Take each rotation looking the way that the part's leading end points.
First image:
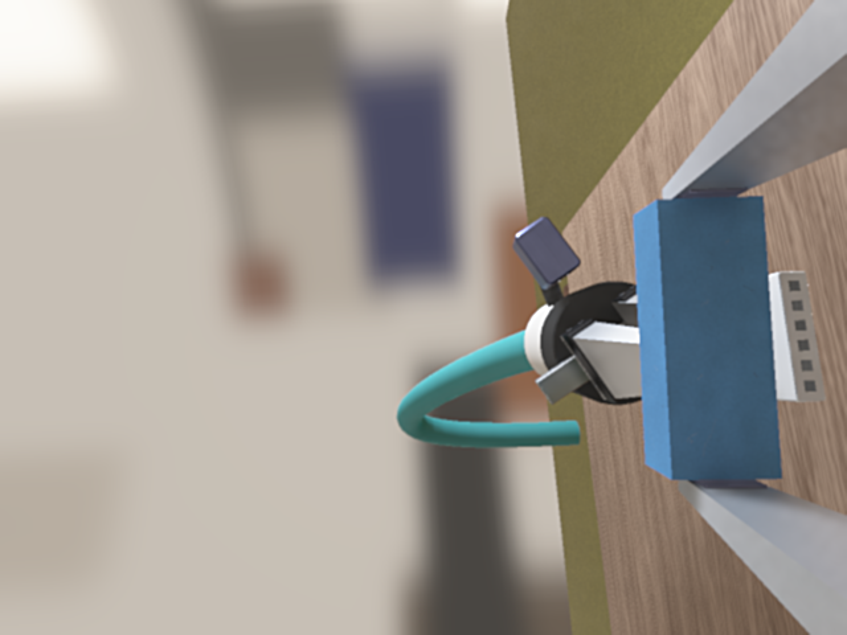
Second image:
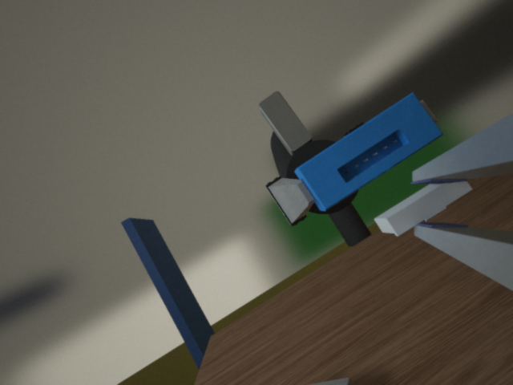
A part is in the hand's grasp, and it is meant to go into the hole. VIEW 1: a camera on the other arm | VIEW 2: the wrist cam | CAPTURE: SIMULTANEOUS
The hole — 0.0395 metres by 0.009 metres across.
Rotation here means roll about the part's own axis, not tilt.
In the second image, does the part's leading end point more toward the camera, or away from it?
Away
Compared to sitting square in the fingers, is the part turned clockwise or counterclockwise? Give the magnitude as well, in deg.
Counterclockwise, 31°
